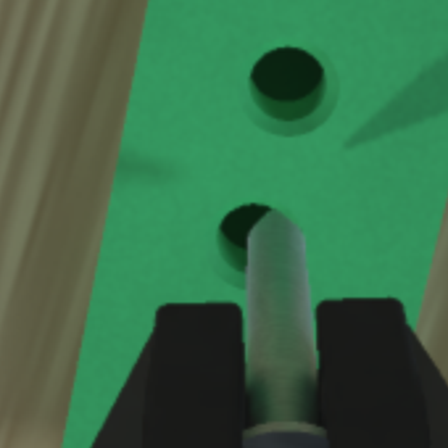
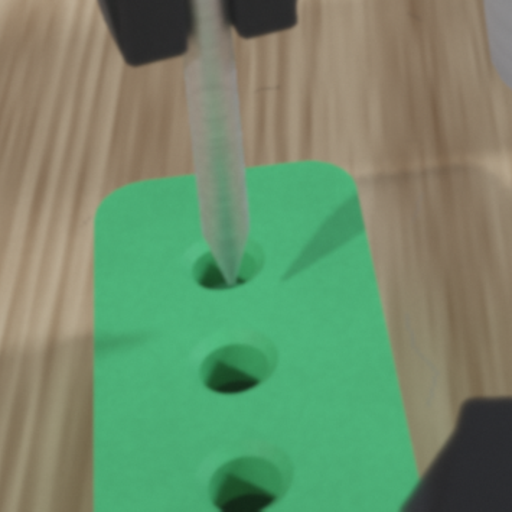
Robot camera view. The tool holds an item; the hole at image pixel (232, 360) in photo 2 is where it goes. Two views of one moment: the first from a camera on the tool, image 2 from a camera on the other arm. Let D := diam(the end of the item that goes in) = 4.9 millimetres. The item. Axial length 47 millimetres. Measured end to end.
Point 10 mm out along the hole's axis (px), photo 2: (226, 289)
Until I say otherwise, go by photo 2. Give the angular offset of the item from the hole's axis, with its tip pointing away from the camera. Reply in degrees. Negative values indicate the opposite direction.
-1
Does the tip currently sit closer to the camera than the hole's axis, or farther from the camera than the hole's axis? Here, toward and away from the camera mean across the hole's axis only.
Farther
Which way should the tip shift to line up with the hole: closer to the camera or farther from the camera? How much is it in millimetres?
5.8 mm closer
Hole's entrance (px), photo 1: (254, 244)
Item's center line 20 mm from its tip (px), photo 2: (215, 129)
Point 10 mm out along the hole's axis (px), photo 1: (255, 292)
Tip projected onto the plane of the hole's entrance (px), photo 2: (235, 321)
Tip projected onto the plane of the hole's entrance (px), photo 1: (273, 188)
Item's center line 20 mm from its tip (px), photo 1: (279, 310)
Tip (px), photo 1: (274, 212)
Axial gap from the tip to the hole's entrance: 5.5 mm
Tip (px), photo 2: (231, 282)
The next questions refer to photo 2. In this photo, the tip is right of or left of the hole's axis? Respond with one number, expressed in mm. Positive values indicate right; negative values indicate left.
+0.6
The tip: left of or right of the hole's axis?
Right
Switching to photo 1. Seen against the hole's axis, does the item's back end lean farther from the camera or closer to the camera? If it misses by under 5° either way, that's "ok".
ok
